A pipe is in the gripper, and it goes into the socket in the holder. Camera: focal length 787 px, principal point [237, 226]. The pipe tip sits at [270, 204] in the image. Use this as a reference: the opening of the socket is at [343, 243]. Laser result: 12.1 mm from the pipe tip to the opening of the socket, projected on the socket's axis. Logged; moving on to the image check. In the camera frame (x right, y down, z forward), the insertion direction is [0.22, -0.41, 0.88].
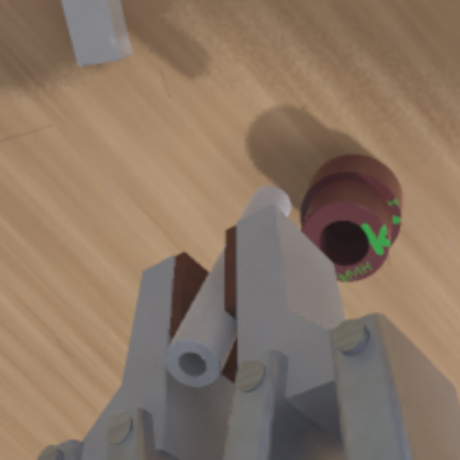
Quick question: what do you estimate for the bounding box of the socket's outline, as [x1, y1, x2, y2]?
[318, 220, 369, 265]

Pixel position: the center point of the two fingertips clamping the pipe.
[237, 268]

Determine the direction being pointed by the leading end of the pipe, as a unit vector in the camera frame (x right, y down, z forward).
[0.24, -0.44, 0.87]

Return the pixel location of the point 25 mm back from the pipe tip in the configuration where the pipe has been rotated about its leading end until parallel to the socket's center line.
[244, 258]

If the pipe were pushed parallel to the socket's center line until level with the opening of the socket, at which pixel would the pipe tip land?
[280, 183]

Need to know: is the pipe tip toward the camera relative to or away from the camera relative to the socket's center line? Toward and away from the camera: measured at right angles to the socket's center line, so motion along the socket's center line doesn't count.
Toward

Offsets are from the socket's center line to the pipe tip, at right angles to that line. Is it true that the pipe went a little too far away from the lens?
No

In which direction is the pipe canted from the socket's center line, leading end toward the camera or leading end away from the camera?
Toward

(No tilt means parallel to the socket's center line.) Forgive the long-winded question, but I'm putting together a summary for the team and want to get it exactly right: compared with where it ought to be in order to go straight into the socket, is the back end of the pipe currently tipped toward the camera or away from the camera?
Away

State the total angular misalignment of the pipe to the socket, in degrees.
1.9

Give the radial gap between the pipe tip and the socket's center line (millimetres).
19.8
